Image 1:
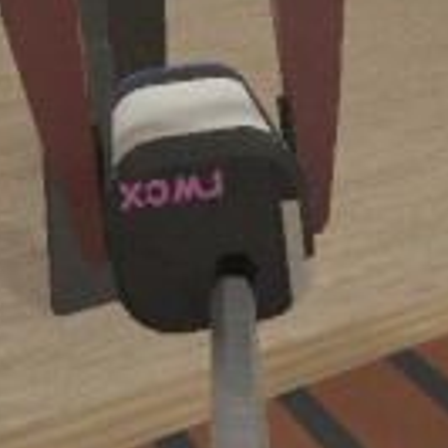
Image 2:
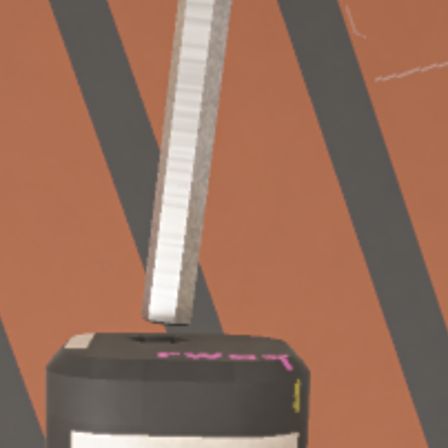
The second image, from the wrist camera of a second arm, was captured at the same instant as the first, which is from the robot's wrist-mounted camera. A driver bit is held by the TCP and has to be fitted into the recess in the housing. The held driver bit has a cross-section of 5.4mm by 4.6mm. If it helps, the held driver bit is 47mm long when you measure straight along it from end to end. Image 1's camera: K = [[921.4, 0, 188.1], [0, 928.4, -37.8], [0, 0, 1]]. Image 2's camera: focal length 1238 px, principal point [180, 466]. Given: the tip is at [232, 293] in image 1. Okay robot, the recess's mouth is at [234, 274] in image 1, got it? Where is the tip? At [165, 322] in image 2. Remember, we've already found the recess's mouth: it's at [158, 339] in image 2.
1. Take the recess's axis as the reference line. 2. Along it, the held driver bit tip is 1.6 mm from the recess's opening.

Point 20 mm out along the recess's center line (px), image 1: [259, 356]
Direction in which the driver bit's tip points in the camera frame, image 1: [0.02, -0.09, 1.00]
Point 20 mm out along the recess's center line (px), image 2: [161, 141]
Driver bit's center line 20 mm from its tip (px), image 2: [189, 127]
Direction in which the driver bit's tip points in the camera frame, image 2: [-0.12, 0.97, 0.23]
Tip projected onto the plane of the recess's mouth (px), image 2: [165, 337]
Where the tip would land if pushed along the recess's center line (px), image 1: [230, 288]
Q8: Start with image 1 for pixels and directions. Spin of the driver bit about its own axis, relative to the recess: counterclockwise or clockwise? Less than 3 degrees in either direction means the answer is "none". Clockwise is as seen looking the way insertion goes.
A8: Clockwise
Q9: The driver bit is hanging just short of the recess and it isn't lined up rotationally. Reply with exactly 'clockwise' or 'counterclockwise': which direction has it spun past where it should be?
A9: clockwise
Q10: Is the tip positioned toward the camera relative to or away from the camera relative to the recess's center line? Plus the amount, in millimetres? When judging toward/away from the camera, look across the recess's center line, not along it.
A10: Away, 1.6 mm
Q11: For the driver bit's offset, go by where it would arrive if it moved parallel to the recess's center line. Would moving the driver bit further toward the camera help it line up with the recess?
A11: Yes
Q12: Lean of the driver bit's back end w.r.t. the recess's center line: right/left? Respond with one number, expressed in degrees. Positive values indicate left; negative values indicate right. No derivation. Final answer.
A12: 6
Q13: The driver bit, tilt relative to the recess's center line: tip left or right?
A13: Right
